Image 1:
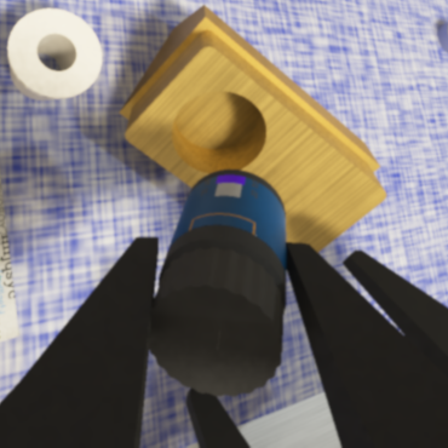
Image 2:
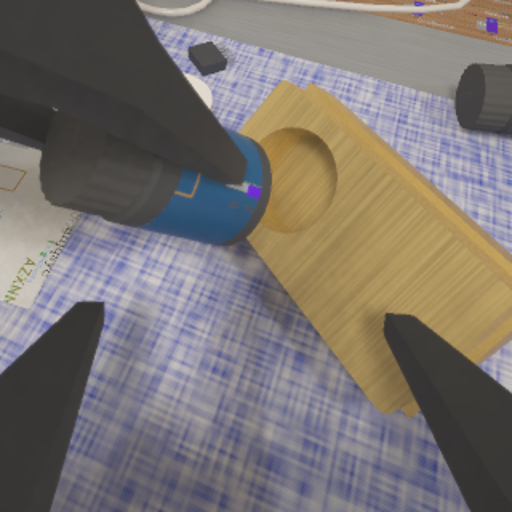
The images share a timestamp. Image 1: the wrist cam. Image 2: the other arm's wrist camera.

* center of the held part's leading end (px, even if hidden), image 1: (235, 210)
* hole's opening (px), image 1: (219, 134)
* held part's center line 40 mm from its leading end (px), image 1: (218, 309)
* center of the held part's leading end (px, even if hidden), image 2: (234, 191)
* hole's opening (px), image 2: (287, 179)
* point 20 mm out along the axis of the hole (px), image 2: (253, 170)
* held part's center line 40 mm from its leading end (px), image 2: (109, 152)
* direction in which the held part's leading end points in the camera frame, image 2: [0.74, 0.29, 0.61]
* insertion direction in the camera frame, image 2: [0.62, 0.20, 0.76]
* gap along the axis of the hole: 33.1 mm
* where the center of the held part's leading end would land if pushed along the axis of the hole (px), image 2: (294, 203)
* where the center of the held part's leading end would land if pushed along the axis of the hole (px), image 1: (227, 152)
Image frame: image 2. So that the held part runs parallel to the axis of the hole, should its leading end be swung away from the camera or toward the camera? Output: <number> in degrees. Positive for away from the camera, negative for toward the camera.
+11
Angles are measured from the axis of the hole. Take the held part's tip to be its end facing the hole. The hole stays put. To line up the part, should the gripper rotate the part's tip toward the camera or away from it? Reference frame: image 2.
Rotate the tip 11° away from the camera.
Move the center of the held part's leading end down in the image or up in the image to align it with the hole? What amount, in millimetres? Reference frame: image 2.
up, 7.0 mm
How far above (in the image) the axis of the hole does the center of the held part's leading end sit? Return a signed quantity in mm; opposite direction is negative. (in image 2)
-7.0
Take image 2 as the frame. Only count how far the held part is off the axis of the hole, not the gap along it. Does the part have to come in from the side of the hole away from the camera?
No
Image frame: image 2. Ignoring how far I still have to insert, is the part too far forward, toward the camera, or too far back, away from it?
It's too far forward.
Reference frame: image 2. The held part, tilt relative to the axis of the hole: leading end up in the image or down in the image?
down
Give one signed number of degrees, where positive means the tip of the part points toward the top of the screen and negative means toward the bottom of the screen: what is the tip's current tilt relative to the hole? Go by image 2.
-4
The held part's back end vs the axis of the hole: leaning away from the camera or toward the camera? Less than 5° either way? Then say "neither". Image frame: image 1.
toward
